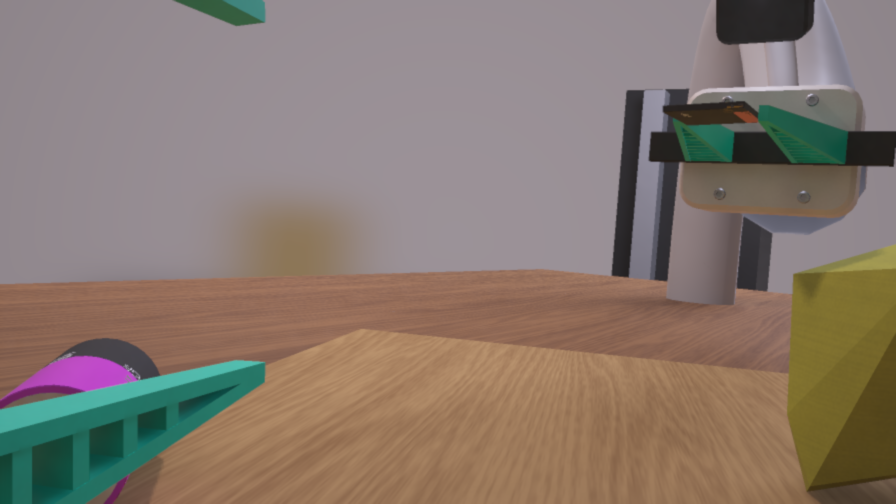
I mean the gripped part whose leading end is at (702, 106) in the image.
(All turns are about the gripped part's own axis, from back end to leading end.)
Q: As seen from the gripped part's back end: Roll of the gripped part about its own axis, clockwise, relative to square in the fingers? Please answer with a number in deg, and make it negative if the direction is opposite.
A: 2
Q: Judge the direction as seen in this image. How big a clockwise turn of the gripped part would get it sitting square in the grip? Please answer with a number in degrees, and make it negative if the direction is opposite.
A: 2
